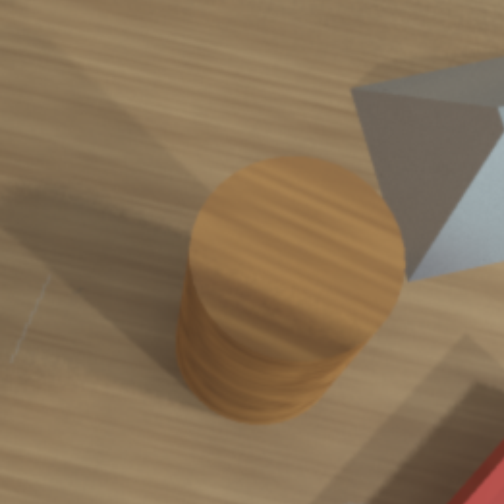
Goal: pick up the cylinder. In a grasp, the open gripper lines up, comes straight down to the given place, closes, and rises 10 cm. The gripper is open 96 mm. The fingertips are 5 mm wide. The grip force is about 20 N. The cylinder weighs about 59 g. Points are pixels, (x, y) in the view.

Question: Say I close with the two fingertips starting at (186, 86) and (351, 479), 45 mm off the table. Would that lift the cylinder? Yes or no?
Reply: Yes
